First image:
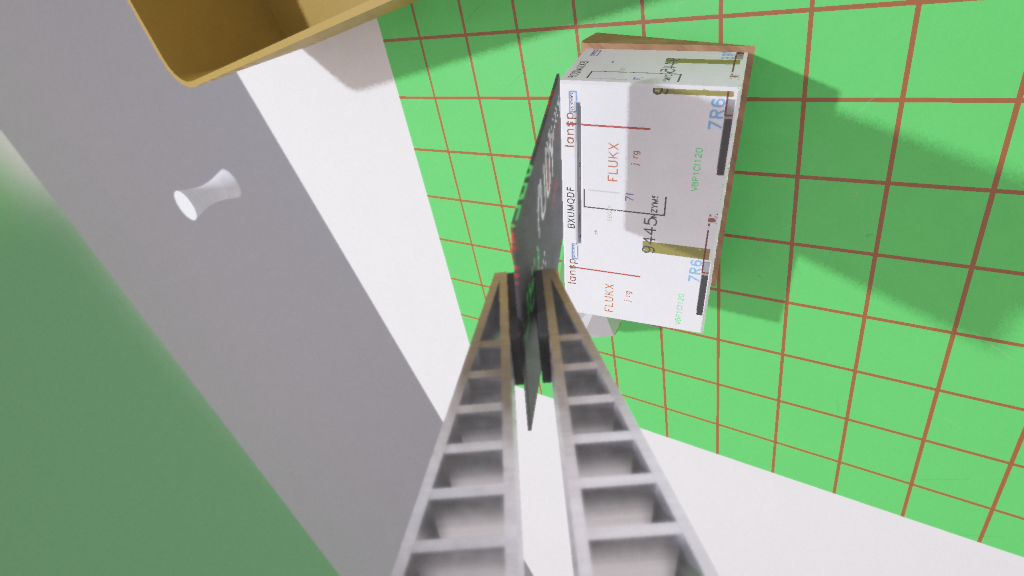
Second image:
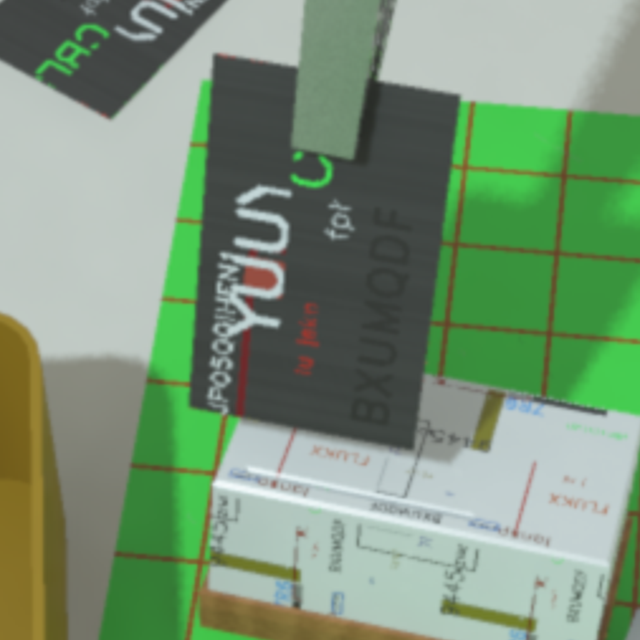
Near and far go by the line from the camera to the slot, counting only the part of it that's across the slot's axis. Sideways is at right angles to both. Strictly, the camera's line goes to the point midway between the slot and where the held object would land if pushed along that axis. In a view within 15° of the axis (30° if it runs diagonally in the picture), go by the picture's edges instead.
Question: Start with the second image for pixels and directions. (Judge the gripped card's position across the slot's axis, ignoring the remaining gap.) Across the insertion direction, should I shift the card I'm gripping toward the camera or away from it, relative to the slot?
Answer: I should shift it toward the camera.
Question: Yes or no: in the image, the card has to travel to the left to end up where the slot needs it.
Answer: No
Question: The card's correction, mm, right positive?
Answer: 15.0 mm
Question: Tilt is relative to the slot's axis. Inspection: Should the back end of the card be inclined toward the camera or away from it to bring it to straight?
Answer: The back end should be inclined 11° toward the camera.
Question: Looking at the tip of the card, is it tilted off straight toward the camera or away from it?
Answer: Toward
